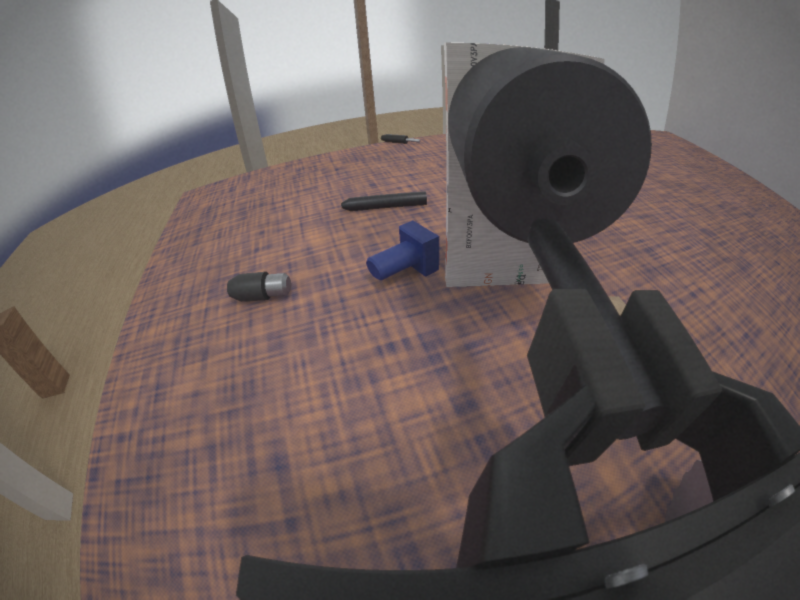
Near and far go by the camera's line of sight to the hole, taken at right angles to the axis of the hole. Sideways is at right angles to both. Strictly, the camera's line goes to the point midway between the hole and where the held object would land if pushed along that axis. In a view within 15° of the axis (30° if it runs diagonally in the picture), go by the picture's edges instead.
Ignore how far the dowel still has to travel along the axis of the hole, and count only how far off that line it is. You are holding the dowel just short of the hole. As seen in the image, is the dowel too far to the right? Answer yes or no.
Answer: No
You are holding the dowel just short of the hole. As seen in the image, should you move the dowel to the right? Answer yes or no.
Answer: Yes
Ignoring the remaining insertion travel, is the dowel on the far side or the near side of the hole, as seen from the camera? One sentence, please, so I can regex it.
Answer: It is on the far side.
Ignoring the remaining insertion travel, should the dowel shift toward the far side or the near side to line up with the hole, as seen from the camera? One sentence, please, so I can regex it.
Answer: It should shift toward the near side.
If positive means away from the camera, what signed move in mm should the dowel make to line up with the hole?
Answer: -5 mm
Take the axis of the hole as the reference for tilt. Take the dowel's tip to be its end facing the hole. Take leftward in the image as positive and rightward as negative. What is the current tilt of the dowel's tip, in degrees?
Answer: 2°
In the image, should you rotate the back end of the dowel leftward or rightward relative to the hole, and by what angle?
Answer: Leftward, 2°
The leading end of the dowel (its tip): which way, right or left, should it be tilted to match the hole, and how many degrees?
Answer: Right, 2°
